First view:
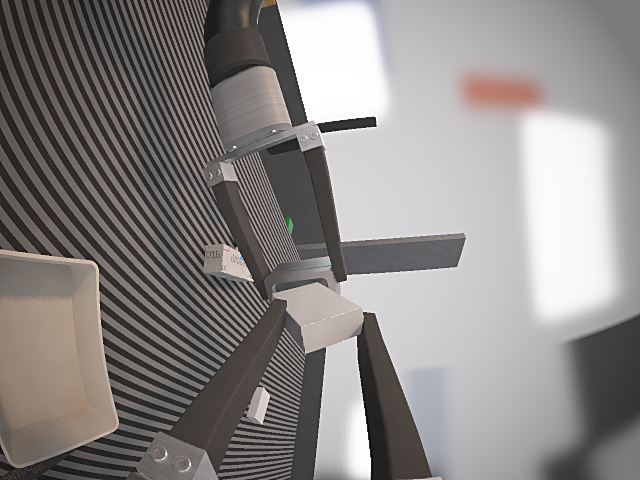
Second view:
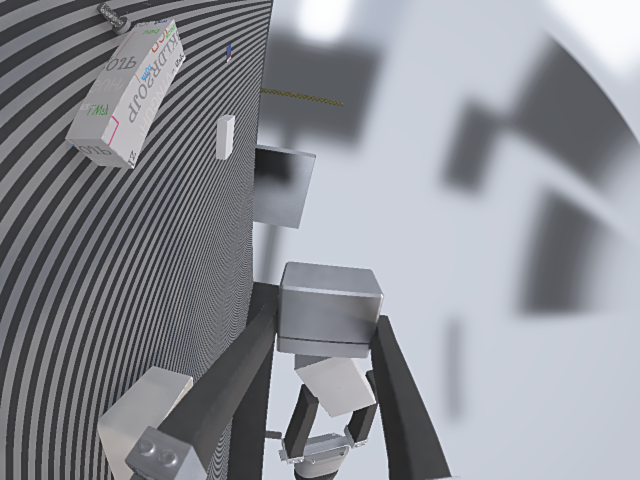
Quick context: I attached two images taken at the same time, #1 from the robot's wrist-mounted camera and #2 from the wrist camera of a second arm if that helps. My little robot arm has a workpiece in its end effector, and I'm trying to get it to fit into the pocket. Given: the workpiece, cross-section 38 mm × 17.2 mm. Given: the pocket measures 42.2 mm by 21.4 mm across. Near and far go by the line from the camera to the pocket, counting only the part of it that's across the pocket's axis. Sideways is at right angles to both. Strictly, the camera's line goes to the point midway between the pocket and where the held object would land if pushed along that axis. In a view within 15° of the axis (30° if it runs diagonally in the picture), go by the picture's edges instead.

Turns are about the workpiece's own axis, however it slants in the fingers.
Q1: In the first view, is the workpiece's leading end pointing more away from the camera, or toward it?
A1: away

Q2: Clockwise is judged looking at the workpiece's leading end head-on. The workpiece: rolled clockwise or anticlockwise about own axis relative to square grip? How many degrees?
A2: clockwise, 17 degrees

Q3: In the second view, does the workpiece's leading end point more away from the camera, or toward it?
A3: toward
